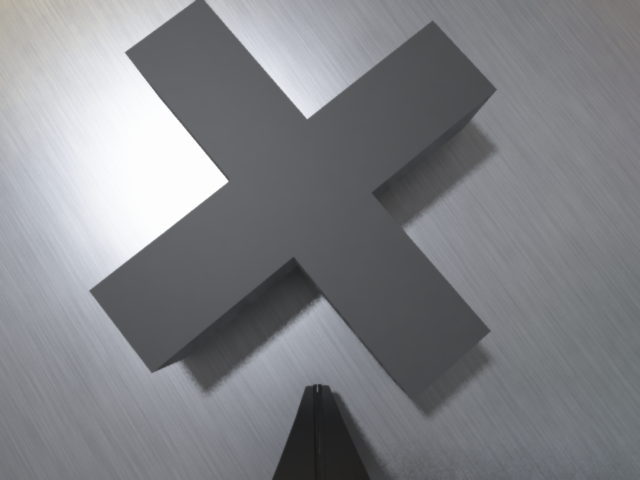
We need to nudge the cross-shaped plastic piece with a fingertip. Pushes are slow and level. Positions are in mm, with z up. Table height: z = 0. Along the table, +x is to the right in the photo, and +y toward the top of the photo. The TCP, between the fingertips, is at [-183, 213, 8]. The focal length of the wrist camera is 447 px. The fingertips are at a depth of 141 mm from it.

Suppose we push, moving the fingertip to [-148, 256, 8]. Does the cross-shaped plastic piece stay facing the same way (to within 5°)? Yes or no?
No

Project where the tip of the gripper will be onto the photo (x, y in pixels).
[422, 257]

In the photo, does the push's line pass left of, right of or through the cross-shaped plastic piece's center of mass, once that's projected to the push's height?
Right of it
